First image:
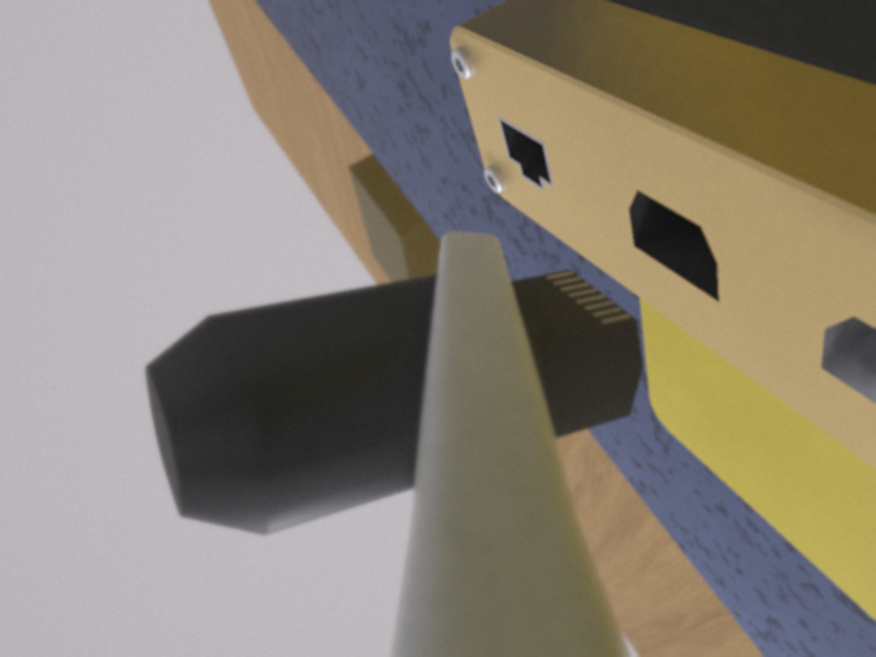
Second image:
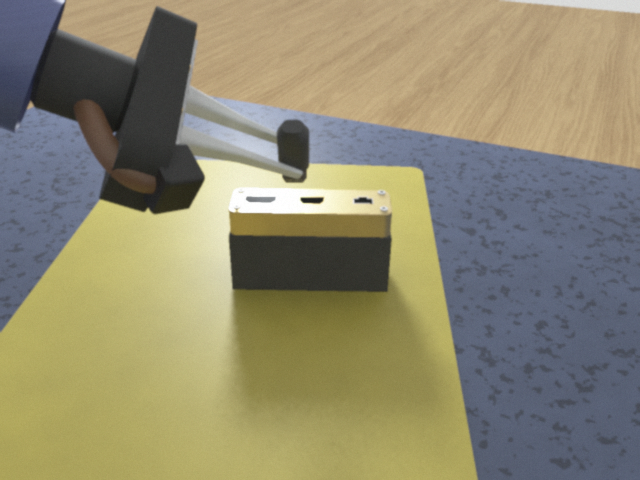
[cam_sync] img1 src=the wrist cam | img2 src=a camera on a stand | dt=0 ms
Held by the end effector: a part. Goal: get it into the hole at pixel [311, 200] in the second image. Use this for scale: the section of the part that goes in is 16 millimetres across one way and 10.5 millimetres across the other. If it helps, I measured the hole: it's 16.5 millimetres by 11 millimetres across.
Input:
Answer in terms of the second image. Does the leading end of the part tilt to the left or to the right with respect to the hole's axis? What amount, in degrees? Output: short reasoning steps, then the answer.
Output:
Leading end at [294, 176]
30 mm back along its center line: [293, 144]
If it were straight, that would be at [294, 132]
The difference has a component of 0.6 px to the left
At about 1.64 px/mm, that's 0.6 / 1.64 = 0.4 mm
Its rear end leans asin(0.4 / 30) = 1° that way, so its leading end points to the right
=> 1° right

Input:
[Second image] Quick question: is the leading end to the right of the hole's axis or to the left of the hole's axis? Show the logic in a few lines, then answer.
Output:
Leading end at [294, 176], hole at [311, 200]
Gap along the axis ≈ 19.8 mm
Pushed straight in, it lands at [294, 203]
Its miss has a component of 16.9 px to the left
Scale that way ≈ 1.51 px/mm
Offset = 16.9 / 1.51 = 11.2 mm
=> Left

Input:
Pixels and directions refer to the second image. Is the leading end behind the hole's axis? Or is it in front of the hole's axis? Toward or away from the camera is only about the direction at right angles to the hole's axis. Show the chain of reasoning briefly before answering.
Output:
The second image: leading end at [294, 176], hole at [311, 200]
The first image: leading end at [594, 334], hole at [671, 241]
Let g be the gap along the axis, d the offset away from the second image's camera, and s the offset to the right in the second image
s ≈ -11.2 mm
In the second image it looks 15.0 mm out along the axis: 0.88 g + 0.47 d + 0.01 s = 15.0
In the first image it looks 4.2 mm across the axis (down is positive): 0.72 d - 0.7 s = 4.2
Solving: g = 19.9 mm, d = -5.1 mm
=> In front

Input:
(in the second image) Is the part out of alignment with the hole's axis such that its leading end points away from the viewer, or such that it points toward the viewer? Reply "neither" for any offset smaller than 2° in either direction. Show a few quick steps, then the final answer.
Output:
If it were straight, the part would be seen about 64° from end-on
It's seen about 41° from end-on
Its rear end leans 64 - 41 = 23° toward the viewer, so its leading end points away from the viewer
=> Away
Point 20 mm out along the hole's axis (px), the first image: [544, 320]
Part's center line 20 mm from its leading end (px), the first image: [431, 374]
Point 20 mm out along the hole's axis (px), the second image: [311, 173]
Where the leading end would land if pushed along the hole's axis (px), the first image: [734, 245]

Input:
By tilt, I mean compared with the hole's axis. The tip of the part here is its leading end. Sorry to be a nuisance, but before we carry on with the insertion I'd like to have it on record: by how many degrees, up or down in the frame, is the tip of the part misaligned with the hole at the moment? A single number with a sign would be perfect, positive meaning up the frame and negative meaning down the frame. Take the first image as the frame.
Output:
-16°

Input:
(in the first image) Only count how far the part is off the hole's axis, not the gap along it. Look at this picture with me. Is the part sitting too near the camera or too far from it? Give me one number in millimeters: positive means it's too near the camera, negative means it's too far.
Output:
+11.4 mm

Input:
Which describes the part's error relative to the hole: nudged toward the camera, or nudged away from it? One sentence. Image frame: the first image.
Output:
It's nudged toward the camera.

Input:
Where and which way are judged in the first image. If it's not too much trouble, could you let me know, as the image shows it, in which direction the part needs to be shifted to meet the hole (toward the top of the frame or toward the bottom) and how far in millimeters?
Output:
Toward the top of the frame, 4.5 mm

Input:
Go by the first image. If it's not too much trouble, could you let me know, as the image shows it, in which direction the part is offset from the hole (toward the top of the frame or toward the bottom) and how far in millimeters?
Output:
Toward the bottom of the frame, 4.5 mm
